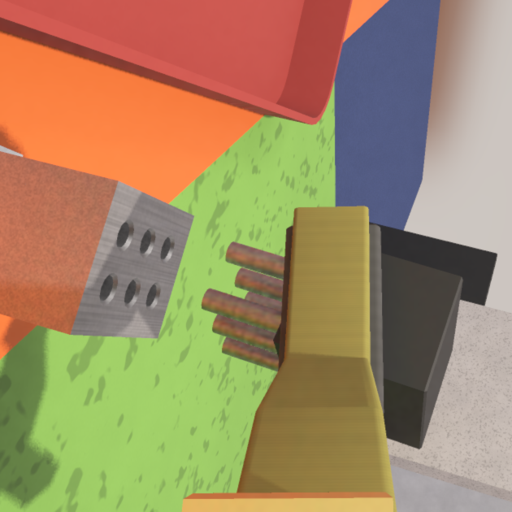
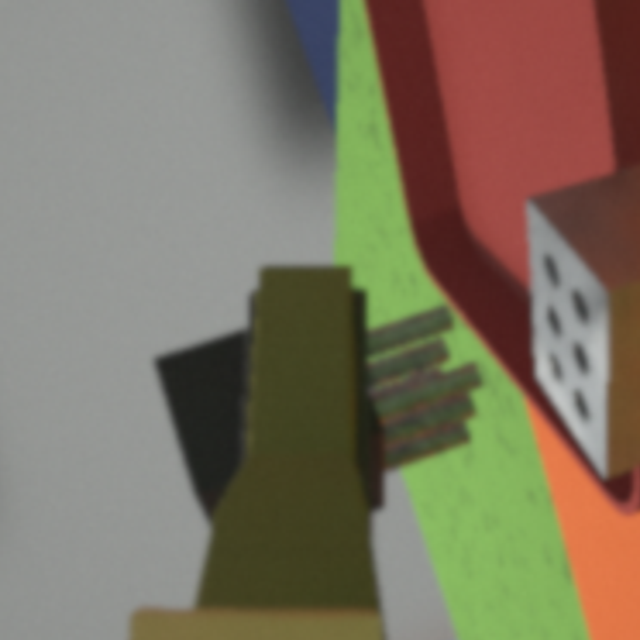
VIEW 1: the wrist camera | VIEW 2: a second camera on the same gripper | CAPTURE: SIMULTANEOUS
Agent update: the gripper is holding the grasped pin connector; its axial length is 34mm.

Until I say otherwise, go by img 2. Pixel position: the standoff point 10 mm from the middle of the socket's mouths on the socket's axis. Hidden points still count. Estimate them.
(493, 363)

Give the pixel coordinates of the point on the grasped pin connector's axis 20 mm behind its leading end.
(301, 431)

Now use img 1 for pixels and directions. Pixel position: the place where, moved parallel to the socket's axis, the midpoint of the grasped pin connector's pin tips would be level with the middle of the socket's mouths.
(140, 275)

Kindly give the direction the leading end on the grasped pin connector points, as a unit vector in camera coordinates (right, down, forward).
[-0.94, -0.26, 0.22]

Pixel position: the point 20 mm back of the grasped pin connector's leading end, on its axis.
(351, 339)

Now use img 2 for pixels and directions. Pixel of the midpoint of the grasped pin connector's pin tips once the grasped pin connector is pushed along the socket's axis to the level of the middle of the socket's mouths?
(571, 340)

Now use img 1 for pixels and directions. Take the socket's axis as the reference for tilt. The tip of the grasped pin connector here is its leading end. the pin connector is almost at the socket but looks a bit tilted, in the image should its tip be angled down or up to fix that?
its tip should be angled down.

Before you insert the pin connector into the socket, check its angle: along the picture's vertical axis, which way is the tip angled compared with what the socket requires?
Up

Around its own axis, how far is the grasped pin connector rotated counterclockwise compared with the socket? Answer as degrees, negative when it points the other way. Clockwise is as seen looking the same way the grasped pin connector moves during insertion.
-23.4

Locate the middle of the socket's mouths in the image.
(140, 267)

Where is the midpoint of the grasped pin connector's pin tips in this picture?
(228, 299)

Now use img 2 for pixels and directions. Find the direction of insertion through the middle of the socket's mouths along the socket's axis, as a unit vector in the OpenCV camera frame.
[0.95, -0.27, 0.12]

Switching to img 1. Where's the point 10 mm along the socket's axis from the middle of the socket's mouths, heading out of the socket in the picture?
(199, 283)

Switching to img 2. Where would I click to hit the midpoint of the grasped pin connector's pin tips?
(458, 376)

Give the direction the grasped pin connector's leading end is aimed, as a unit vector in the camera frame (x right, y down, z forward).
[0.94, -0.30, 0.15]

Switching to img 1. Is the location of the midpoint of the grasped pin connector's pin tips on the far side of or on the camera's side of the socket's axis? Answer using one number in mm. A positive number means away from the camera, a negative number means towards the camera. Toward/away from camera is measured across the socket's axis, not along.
1

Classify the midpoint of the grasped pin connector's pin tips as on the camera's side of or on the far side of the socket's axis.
far side

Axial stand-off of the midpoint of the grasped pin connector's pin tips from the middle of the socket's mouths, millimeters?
15 mm

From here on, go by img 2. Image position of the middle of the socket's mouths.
(567, 340)
